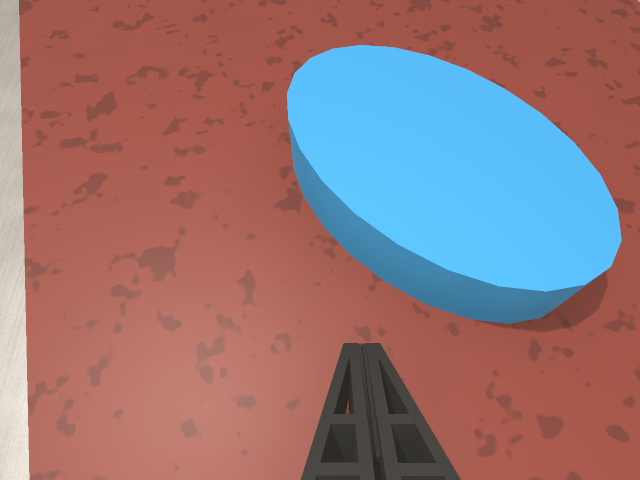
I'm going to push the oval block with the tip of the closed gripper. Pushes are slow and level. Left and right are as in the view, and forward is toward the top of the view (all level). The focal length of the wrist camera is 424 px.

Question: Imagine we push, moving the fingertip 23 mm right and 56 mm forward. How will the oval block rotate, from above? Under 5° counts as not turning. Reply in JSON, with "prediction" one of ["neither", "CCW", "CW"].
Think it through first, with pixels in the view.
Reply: The push goes from [361, 362] to [416, 205].
In the view, it goes mostly up.
The center of mass is at [428, 171]. Projected to the push's height, it's at [425, 180].
The push's line passes through the center of mass.
Pushing up, through the center of mass, slides it with almost no turn.
Answer: {"prediction": "neither"}

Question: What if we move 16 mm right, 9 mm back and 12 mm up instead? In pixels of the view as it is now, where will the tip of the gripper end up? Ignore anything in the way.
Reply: [424, 384]

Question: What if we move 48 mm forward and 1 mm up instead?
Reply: [354, 224]
